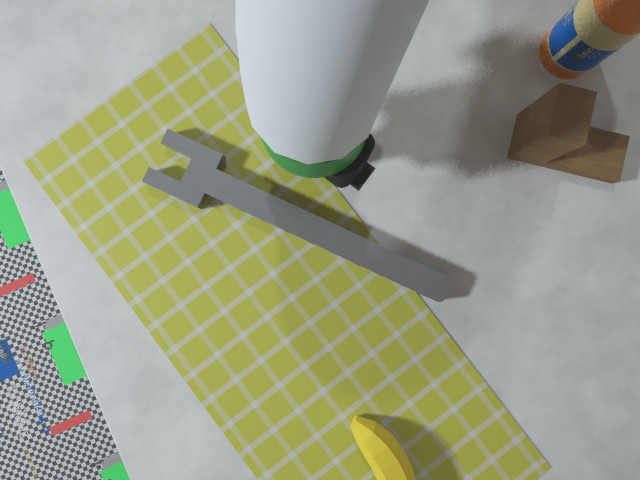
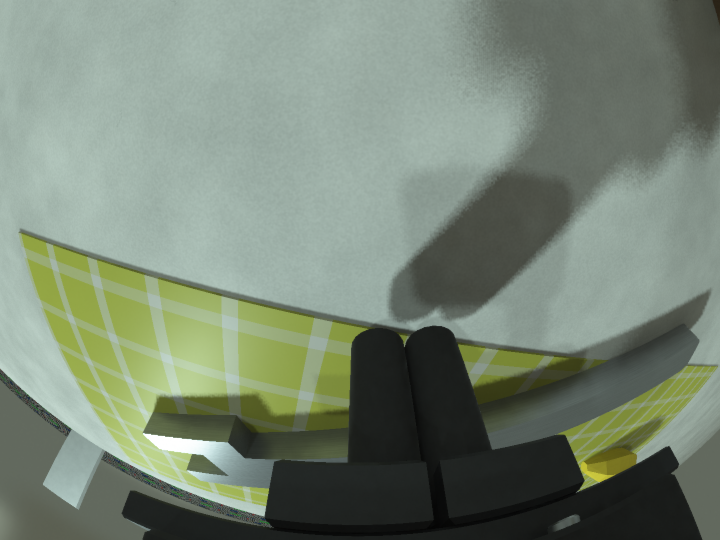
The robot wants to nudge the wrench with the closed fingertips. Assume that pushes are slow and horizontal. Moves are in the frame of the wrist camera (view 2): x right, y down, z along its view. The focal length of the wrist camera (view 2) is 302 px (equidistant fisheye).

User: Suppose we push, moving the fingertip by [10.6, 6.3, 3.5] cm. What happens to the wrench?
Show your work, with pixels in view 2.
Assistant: The push goes from [403, 347] to [580, 427].
In view 2, it goes mostly right.
The center of mass is at [423, 444].
The push's line passes above the center of mass.
Pushing right, above the center of mass, turns it clockwise.
Answer: It slides, and turns clockwise by about 20° (seen from above).
